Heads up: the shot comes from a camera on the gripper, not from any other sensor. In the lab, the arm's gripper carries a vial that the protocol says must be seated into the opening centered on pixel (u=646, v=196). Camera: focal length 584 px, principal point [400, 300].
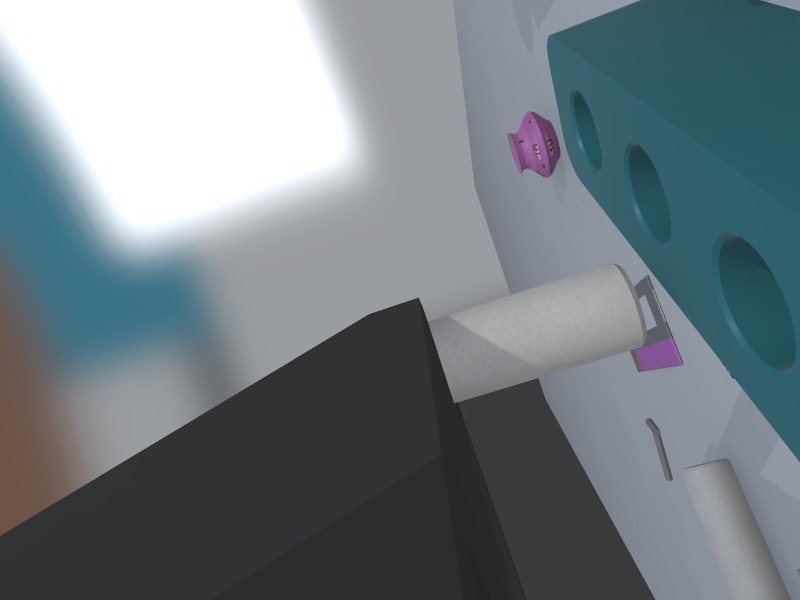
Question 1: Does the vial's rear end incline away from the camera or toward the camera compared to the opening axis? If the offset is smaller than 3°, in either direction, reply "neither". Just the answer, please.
neither
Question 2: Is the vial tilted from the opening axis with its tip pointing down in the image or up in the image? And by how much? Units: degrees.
0°
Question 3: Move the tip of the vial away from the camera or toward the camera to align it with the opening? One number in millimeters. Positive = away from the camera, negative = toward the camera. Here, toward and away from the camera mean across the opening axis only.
-8
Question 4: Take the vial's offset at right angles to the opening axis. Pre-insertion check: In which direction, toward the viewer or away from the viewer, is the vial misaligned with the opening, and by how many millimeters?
Away from the viewer, 8 mm
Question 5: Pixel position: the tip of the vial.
[629, 303]
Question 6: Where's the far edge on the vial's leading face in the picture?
[621, 302]
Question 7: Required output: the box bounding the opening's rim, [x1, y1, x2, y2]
[625, 145, 669, 245]
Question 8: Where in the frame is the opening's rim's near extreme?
[661, 186]
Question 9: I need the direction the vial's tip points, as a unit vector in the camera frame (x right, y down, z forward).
[0.94, -0.31, -0.14]
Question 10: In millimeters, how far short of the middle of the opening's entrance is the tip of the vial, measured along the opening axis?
7 mm
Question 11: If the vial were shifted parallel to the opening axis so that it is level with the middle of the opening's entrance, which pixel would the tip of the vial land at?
[665, 291]
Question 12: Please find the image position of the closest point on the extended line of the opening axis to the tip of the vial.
[607, 209]
